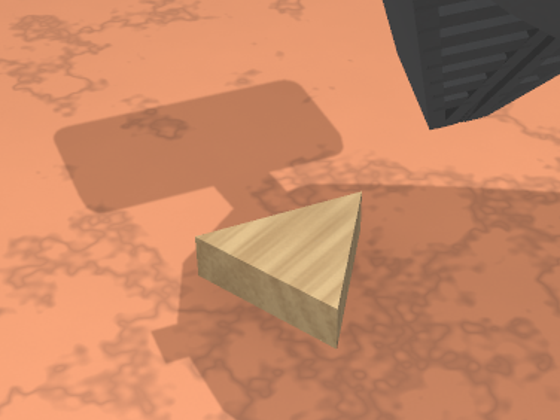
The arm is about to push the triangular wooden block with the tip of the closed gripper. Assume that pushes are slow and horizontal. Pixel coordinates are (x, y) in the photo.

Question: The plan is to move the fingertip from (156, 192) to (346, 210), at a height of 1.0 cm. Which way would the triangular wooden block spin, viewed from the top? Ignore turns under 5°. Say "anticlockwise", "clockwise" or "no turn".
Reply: clockwise
